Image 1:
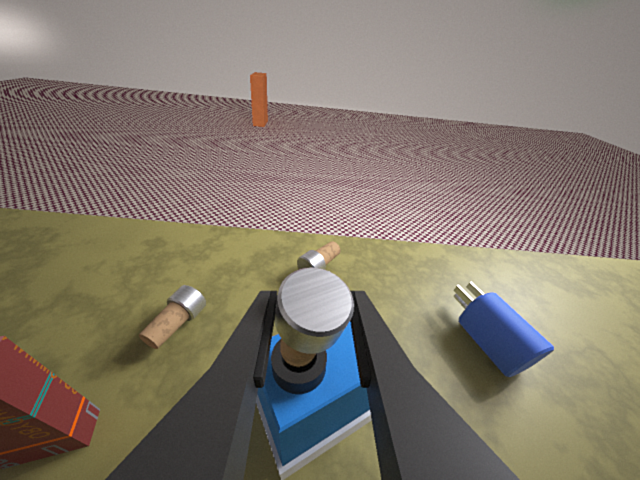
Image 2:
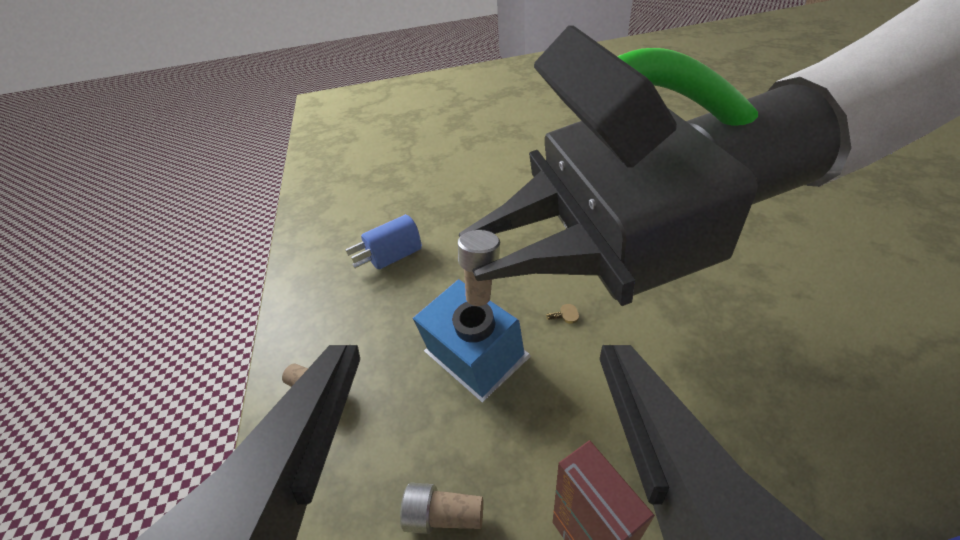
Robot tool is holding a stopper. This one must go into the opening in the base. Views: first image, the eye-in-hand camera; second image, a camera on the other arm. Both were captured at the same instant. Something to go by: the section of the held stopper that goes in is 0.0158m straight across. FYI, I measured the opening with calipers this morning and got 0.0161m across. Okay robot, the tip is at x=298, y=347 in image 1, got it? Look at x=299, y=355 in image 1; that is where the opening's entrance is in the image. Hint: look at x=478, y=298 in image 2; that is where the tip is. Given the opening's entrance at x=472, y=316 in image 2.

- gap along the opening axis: 15 mm
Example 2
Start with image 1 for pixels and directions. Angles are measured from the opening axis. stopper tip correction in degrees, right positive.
8
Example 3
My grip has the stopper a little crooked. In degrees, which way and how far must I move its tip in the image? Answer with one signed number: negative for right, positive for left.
-8°
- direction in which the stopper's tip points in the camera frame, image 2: [-0.02, 0.81, 0.58]
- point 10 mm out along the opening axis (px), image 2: x=469, y=306
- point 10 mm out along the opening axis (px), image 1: x=299, y=341
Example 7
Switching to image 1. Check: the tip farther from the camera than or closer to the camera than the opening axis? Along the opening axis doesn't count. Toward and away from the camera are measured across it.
closer
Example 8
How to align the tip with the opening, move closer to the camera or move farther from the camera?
farther
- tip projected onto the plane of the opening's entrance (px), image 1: x=298, y=368
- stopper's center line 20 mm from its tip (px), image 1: x=306, y=325
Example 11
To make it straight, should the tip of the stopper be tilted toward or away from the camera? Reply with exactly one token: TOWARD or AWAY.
TOWARD
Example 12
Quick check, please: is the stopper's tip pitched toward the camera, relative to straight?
No
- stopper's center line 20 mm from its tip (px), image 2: x=478, y=269
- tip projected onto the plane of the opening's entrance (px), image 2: x=482, y=313
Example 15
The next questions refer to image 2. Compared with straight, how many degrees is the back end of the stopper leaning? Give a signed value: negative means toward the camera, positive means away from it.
+10°
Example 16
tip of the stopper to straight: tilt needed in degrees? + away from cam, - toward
+10°
